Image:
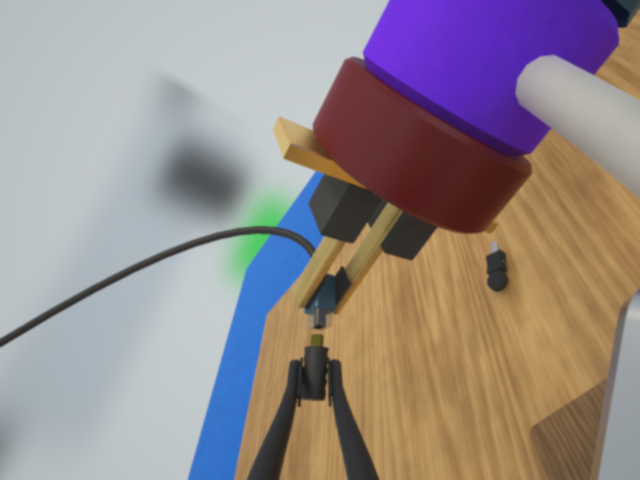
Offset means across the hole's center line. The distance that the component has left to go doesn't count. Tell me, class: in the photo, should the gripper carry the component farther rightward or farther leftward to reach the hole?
It should carry it farther rightward.
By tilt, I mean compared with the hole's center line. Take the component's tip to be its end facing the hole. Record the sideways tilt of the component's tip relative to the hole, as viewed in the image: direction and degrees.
Right, 4°
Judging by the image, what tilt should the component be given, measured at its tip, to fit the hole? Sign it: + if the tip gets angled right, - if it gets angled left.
-4°
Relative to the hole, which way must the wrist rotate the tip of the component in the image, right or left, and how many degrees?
Left, 4 degrees
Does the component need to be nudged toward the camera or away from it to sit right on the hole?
Toward it
